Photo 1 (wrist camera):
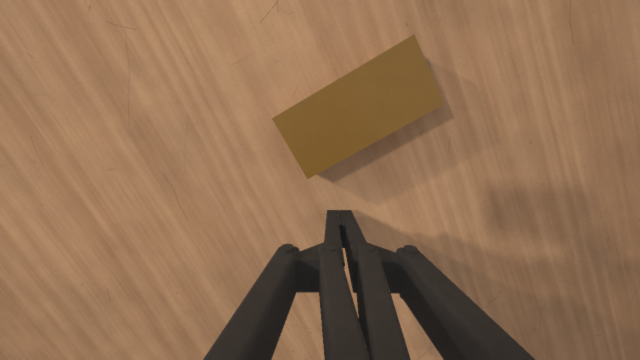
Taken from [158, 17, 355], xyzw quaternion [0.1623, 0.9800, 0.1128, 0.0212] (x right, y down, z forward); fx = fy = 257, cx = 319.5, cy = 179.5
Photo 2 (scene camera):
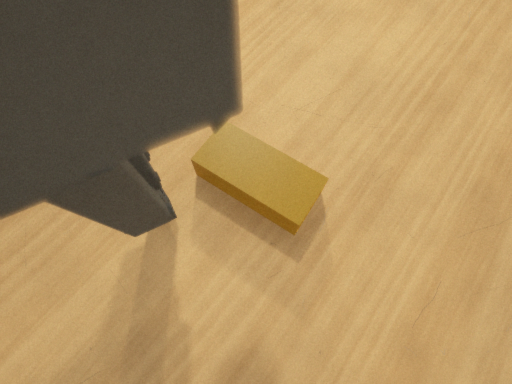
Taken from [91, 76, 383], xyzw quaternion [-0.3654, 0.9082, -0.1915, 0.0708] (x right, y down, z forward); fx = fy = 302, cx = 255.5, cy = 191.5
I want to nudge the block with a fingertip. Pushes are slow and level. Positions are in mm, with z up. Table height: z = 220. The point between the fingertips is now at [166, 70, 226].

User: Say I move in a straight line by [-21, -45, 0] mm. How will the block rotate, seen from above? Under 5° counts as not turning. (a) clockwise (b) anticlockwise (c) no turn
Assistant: a

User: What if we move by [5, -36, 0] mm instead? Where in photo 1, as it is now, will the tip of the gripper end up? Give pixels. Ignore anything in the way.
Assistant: [307, 161]

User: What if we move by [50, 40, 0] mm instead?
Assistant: [278, 306]

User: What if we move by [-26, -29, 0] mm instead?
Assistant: [369, 154]
